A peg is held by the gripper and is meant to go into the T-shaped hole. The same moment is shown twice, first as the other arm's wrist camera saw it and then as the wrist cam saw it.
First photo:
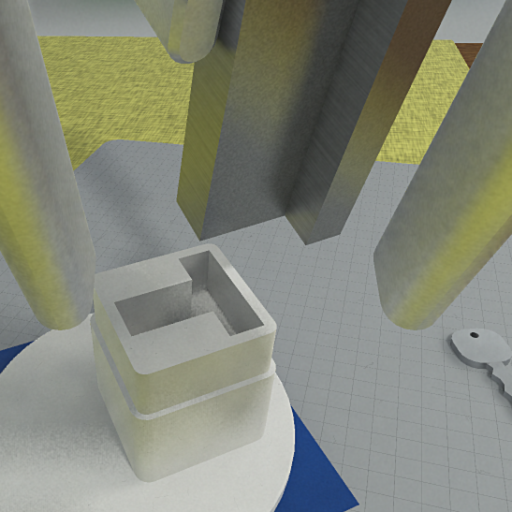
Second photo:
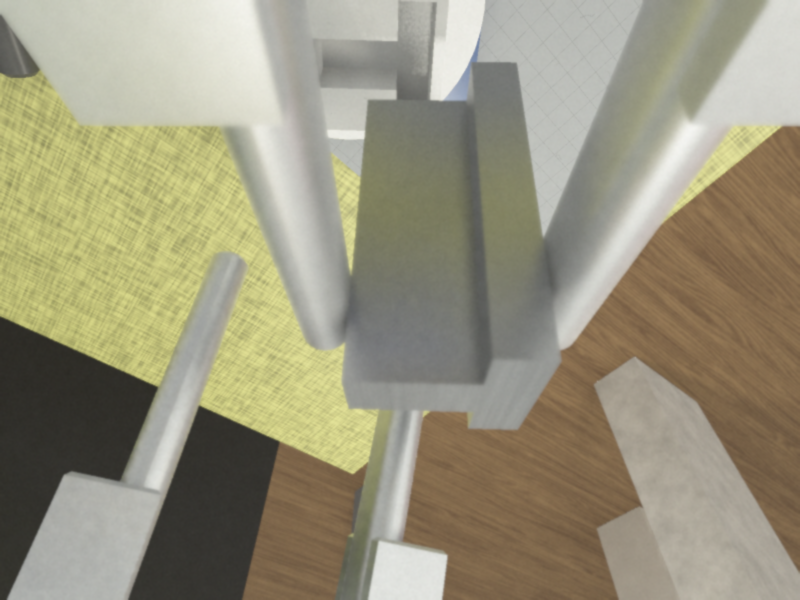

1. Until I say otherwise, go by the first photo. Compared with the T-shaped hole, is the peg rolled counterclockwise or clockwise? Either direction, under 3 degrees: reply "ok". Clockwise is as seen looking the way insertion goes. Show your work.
Across its leading end, its midline runs from x=187, y=220 to x=304, y=187
Matched to the T-shaped hole, that would run from x=186, y=219 to x=305, y=188
So it's rolled about 2° counterclockwise
Final answer: ok
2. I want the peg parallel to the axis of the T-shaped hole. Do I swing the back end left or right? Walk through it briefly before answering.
Leading end at x=248, y=203
50 mm back along its center line: x=287, y=59
If it were straight, that would be at x=265, y=36
The difference has a component of 20.6 px right
At about 4.17 px/mm, that's 20.6 / 4.17 = 4.9 mm
Its back end leans asin(4.9 / 50) = 6° that way, so its leading end points left
Final answer: Left
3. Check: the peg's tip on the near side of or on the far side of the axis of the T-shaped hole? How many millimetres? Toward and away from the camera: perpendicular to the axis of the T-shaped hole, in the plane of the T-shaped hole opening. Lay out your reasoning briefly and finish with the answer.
The first photo: leading end at x=248, y=203, T-shaped hole at x=180, y=301
The second photo: leading end at x=436, y=123, T-shaped hole at x=373, y=65
Let g be the gap along the axis, d the offset away from the first photo's camera, and s the offset to the right in the first photo
s ≈ 19.3 mm
In the first photo it looks 29.8 mm out along the axis: 0.72 g + 0.7 d - 0.05 s = 29.8
In the second photo it looks 12.6 mm out along the axis: 0.36 g - 0.87 d + 0.33 s = 12.6
Solving: g = 35.4 mm, d = 7.5 mm
Final answer: Far side, 7.5 mm
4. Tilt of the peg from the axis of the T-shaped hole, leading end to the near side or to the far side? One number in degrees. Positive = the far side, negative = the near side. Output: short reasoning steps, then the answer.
If it were straight, the peg would be seen about 55° from end-on
It's seen about 44° from end-on
Its back end leans 55 - 44 = 11° to the near side, so its leading end points to the far side
Final answer: 11
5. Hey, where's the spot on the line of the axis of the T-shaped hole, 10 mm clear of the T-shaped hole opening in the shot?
x=181, y=279
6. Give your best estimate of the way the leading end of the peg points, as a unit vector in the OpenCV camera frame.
[-0.11, 0.59, 0.80]
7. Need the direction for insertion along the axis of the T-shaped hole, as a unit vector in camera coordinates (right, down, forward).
[-0.02, 0.75, 0.66]
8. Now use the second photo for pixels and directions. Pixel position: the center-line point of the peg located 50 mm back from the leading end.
x=438, y=258
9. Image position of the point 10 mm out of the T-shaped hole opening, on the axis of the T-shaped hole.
x=372, y=77
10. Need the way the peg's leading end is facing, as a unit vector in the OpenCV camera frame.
[0.03, -0.85, 0.52]
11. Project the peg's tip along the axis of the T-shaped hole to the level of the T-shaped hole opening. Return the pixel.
x=432, y=75
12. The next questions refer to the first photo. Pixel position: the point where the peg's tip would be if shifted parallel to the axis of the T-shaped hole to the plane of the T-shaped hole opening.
x=239, y=289
